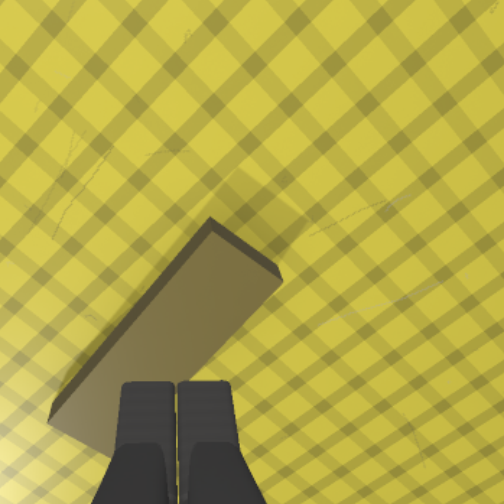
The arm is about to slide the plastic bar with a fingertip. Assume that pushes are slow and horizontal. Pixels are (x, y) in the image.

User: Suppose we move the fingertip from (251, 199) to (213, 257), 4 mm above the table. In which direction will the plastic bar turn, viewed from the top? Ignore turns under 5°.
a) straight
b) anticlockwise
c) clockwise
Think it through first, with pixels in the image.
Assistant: In the image, it goes mostly down.
The center of mass is at (157, 347). Projected to the push's height, it's at (157, 342).
The push's line passes through the center of mass.
Pushing down, through the center of mass, slides it with almost no turn.
Answer: a
